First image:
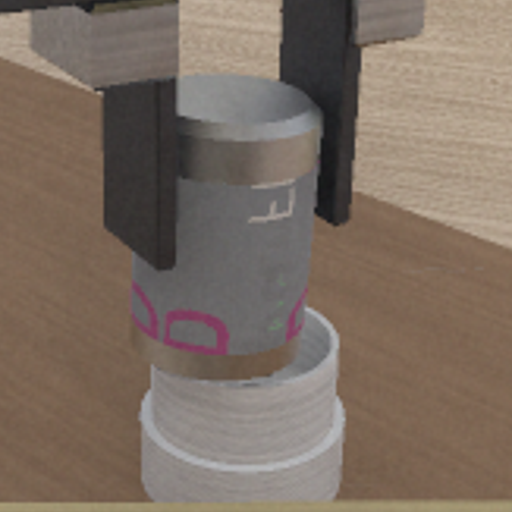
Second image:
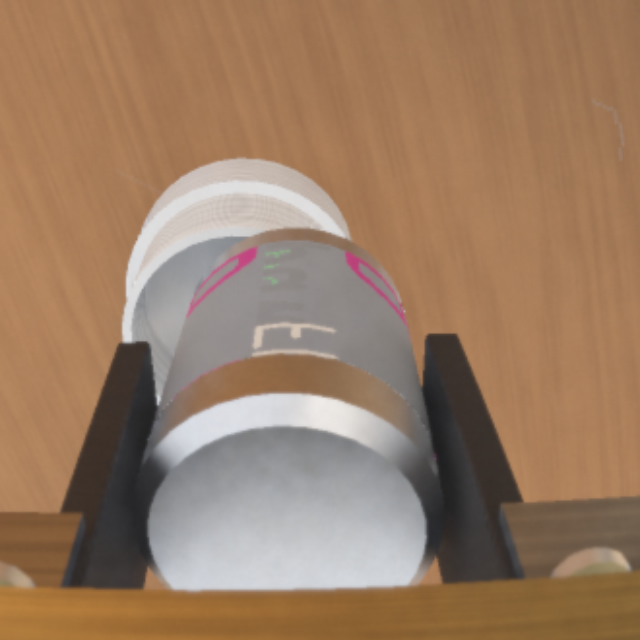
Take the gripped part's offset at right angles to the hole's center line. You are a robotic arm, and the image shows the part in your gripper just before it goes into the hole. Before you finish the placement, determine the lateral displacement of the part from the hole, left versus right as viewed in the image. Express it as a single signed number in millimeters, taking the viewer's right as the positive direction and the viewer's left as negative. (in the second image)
+8.2 mm
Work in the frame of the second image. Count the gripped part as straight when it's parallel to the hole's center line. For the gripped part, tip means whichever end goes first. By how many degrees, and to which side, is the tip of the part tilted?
2° to the right
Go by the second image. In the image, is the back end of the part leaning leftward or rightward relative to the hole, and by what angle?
Leftward, 2°
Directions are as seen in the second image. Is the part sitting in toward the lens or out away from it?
in
